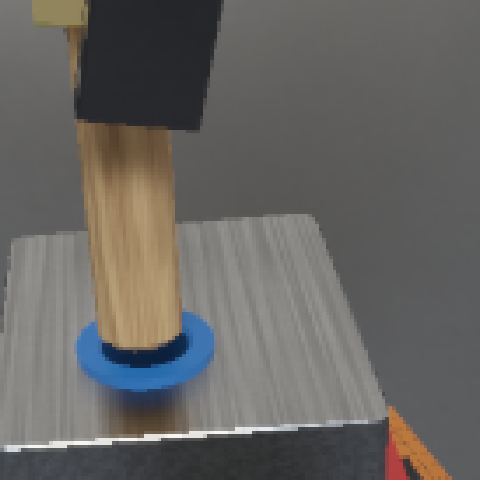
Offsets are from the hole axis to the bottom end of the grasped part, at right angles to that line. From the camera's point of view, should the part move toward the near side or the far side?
Toward the far side.

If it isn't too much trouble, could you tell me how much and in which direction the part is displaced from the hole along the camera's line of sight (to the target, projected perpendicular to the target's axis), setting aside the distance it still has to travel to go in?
5 mm toward the camera

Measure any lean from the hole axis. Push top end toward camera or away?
toward

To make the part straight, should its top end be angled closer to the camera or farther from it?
It should be angled closer to the camera.

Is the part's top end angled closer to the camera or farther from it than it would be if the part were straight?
It's angled farther from the camera.
